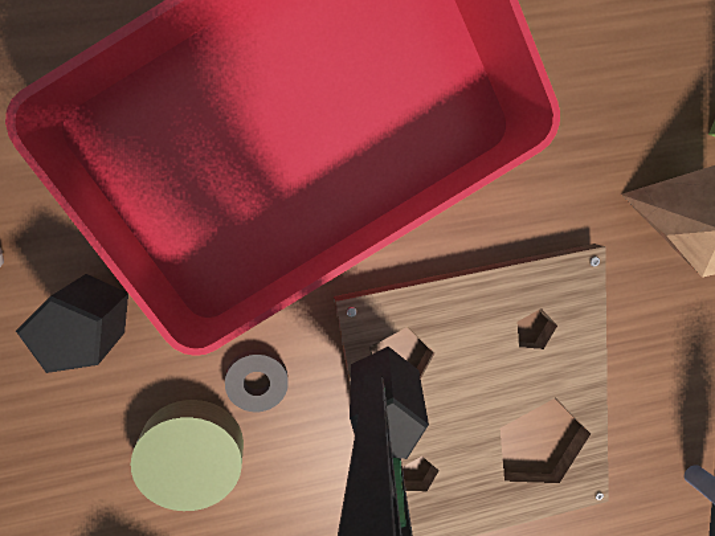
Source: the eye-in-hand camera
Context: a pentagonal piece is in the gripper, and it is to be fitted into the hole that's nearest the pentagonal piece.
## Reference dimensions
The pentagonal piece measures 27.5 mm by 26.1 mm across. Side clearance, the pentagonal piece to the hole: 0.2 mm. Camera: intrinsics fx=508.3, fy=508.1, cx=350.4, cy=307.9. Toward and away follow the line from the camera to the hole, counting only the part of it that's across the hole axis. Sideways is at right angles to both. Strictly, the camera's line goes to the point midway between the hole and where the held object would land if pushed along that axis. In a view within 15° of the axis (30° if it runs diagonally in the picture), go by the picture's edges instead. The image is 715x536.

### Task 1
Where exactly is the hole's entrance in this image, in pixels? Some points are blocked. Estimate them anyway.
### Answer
[401, 360]

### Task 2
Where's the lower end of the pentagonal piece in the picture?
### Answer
[383, 374]

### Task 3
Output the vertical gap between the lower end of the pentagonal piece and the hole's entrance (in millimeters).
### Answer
10.4 mm

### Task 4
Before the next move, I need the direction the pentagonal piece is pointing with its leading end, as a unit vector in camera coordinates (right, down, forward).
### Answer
[0.02, -0.44, 0.90]

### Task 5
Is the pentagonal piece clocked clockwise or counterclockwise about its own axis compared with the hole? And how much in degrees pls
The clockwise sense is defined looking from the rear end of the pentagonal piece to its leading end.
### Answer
Counterclockwise, 4°

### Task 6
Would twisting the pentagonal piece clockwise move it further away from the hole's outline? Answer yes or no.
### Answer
No

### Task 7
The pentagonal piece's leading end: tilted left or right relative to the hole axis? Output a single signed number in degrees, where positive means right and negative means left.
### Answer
13

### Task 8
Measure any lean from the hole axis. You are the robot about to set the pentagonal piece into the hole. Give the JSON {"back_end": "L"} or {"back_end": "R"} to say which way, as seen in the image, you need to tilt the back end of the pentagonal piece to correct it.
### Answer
{"back_end": "R"}

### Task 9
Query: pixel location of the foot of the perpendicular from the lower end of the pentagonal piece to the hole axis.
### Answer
[407, 369]

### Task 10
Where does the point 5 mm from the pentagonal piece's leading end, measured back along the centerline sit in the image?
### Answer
[384, 381]

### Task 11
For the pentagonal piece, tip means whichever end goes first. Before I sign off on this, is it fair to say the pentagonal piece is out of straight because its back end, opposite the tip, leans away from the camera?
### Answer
Yes

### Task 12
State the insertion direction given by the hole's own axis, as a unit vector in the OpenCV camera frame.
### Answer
[-0.15, -0.28, 0.95]

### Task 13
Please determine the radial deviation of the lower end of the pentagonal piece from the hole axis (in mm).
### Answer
10.1 mm
